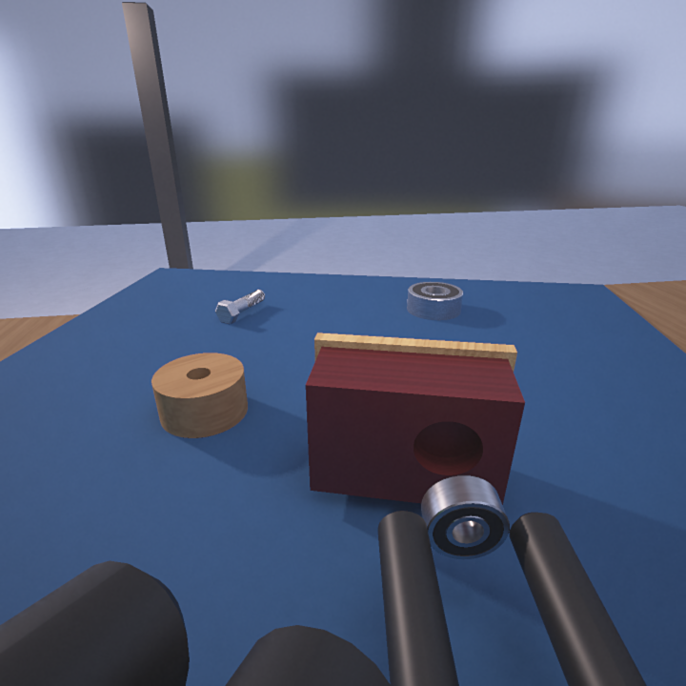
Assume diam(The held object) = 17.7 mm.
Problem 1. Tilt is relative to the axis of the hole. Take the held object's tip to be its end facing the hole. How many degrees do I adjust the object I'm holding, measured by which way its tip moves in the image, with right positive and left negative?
8°

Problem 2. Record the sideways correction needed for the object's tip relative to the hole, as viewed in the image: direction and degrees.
Right, 8°

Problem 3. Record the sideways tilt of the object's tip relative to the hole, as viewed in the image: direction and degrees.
Left, 8°

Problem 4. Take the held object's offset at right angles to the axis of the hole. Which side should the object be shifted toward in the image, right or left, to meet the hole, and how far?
Left, 1 mm

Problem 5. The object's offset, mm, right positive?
1 mm

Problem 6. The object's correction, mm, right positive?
-1 mm
